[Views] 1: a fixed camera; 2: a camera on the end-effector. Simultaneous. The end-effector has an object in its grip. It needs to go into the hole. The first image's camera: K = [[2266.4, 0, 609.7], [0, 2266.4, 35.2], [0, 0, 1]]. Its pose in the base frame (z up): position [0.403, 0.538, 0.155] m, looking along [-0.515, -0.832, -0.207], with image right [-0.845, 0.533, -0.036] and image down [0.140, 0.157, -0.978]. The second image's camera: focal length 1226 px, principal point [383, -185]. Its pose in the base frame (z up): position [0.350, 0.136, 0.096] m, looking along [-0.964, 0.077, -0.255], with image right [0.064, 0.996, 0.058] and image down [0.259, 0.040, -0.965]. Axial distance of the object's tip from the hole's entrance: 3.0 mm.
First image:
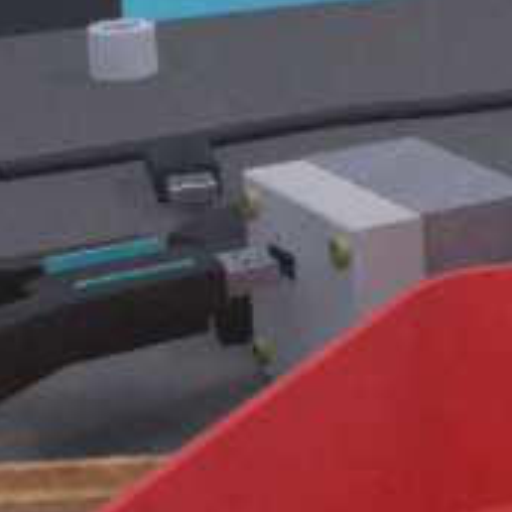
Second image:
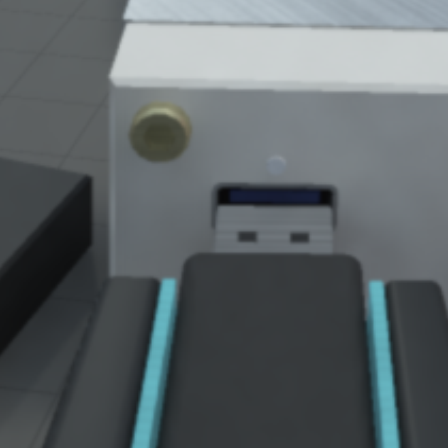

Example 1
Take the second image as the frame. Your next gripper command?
It's lined up and straight, so push it straight in.
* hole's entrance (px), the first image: [282, 261]
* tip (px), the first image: [268, 264]
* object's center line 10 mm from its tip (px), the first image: [221, 274]
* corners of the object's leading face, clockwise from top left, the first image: [255, 246], [279, 261], [281, 282], [256, 268]
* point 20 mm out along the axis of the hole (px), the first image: [187, 281]
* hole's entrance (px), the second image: [274, 208]
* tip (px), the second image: [273, 224]
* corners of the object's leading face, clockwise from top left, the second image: [217, 204], [331, 206], [329, 243], [216, 241]
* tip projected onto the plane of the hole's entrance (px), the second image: [274, 207]
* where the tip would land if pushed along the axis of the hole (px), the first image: [282, 261]
